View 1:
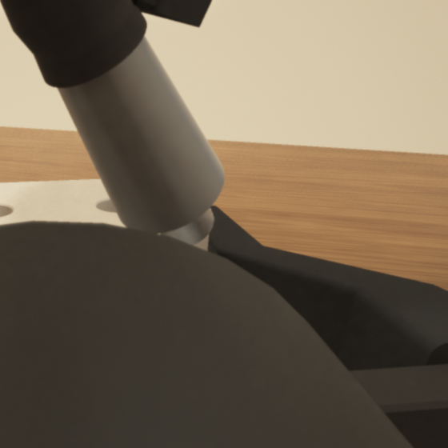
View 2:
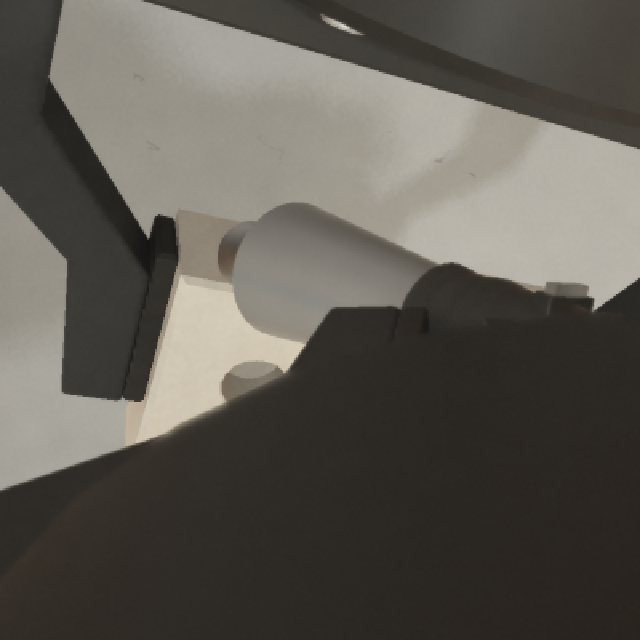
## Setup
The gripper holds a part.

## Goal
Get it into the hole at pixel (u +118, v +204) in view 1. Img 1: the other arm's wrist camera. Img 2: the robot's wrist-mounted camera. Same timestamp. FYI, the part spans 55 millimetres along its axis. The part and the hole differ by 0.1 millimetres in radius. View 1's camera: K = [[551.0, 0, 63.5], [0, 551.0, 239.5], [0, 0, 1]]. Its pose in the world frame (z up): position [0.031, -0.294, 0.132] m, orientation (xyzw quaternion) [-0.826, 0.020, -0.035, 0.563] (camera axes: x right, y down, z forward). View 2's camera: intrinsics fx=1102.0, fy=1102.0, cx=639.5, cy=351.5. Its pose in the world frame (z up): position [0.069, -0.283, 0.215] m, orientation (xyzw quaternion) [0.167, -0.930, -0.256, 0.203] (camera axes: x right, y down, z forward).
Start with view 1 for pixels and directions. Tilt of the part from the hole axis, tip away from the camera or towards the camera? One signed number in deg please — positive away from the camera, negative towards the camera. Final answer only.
28
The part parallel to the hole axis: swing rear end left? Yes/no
no
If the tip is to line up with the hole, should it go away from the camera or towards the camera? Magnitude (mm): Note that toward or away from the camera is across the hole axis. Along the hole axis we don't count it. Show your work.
View 1: tip at (187, 226), hole at (118, 204)
View 2: tip at (245, 253), hole at (255, 387)
Let g be the gap along the axis, d the offset away from view 1's camera, and s the offset to the right in view 1
s ≈ 10.0 mm
In view 1 it looks -2.7 mm out along the axis: 0.95 g + 0.31 d - 0.02 s = -2.7
In view 2 it looks 0.6 mm across the axis (right is positive): -0.55 d - 0.83 s = 0.6
Solving: g = 2.6 mm, d = -16.2 mm
Answer: away, 16.2 mm
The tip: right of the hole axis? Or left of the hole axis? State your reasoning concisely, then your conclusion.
Tip at (187, 226), hole at (118, 204)
Gap along the axis ≈ 2.6 mm
Pushed straight in, it lands at (186, 245)
Its miss has a component of 68.9 px right
Scale that way ≈ 6.9 px/mm
Offset = 68.9 / 6.9 = 10.0 mm
Answer: right
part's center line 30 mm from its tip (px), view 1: (82, 29)
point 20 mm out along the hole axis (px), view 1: (121, 76)
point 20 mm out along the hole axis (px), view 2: (269, 502)
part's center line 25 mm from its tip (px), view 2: (419, 315)
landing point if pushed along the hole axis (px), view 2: (243, 241)
